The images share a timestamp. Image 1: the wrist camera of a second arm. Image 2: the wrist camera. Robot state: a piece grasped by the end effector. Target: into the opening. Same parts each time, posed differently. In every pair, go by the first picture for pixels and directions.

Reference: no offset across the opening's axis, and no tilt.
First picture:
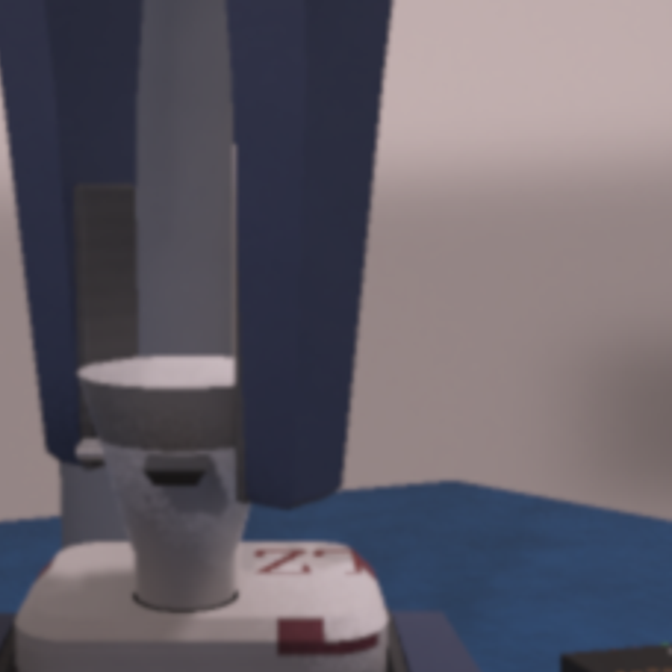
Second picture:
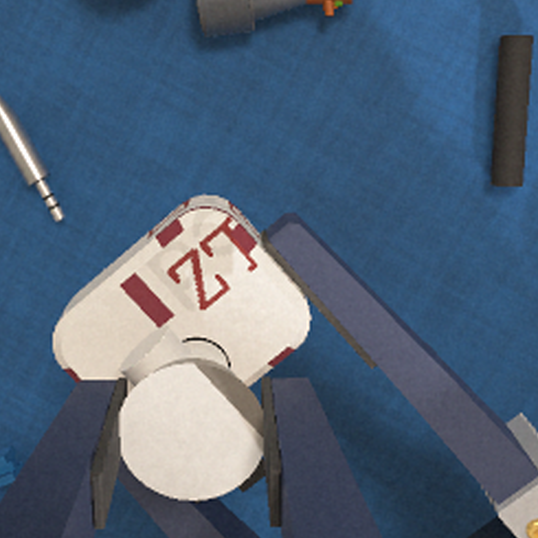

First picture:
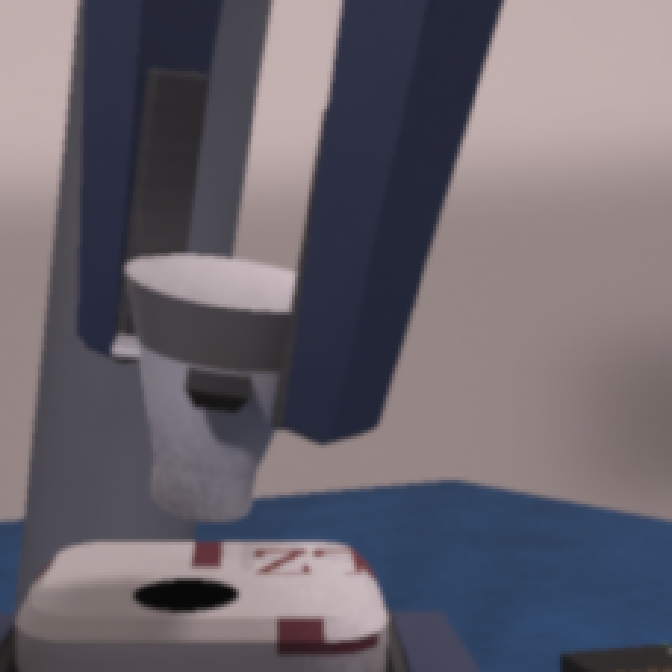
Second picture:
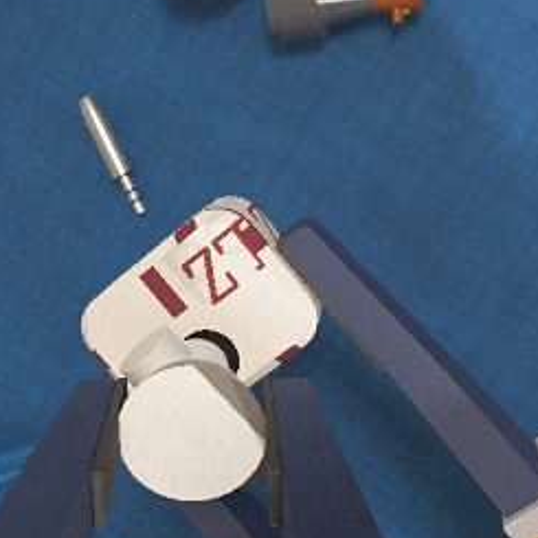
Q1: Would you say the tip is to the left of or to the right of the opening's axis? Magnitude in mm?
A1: right, 2.1 mm
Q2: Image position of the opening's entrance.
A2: x=185, y=594

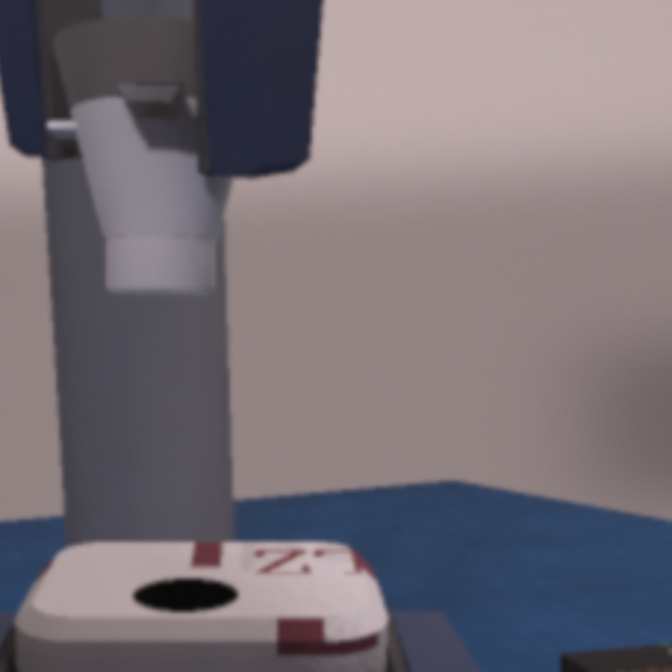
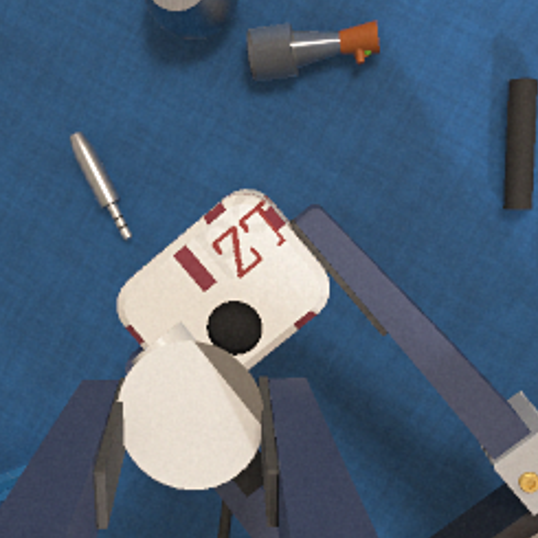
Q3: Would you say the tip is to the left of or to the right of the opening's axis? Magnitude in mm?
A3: left, 2.6 mm
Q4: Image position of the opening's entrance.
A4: x=185, y=594

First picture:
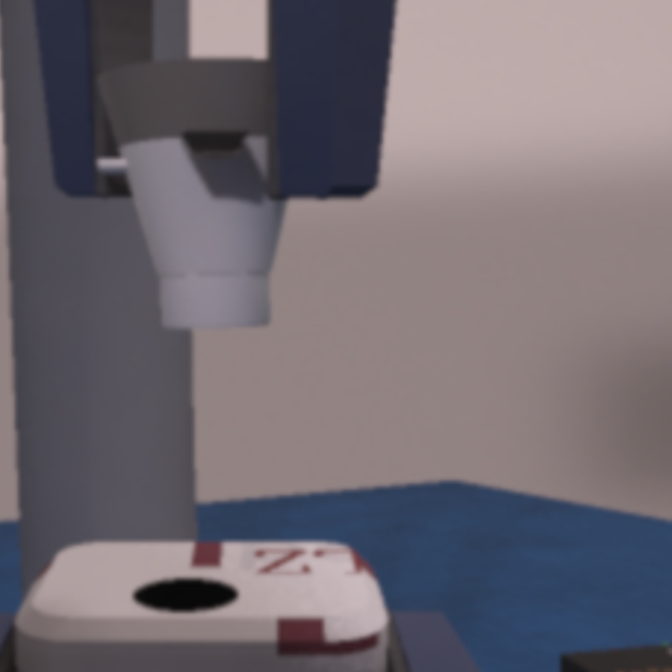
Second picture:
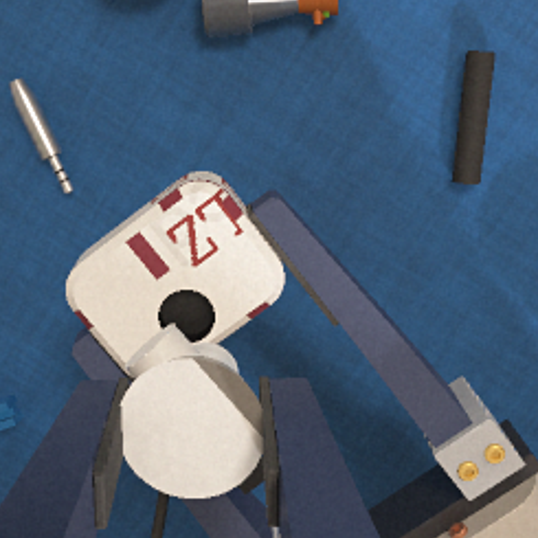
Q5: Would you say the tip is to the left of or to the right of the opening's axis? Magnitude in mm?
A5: right, 4.2 mm
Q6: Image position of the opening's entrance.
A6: x=185, y=594

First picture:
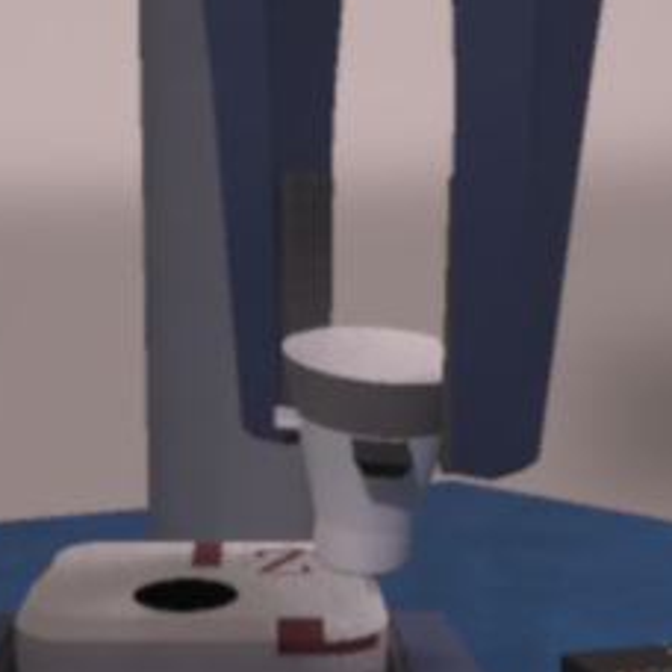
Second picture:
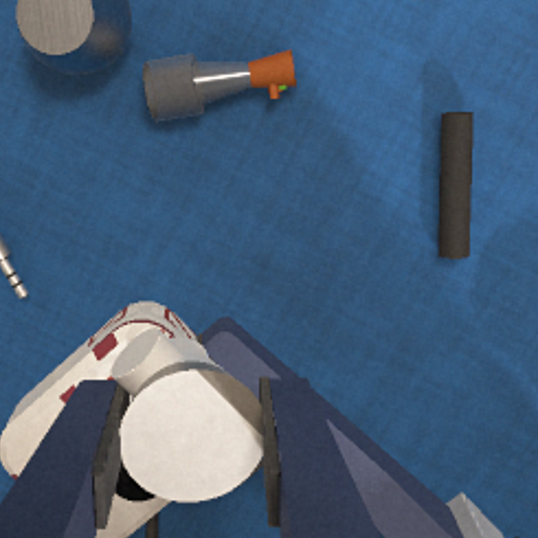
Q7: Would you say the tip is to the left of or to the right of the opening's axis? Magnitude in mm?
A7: right, 23.2 mm
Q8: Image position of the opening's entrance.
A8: x=185, y=594
